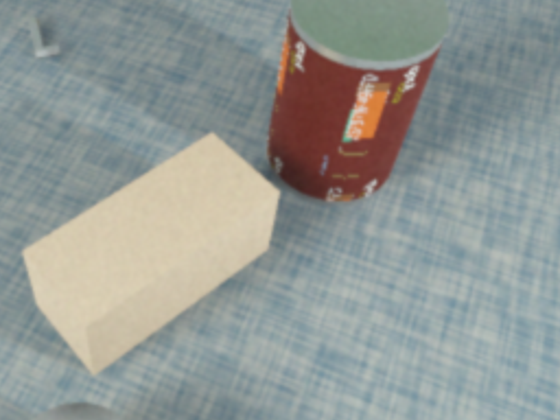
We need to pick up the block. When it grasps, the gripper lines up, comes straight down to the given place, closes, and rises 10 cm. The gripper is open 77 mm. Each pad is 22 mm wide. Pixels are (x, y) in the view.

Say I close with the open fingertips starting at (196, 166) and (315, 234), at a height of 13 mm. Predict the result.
It slips out as the fingers close.
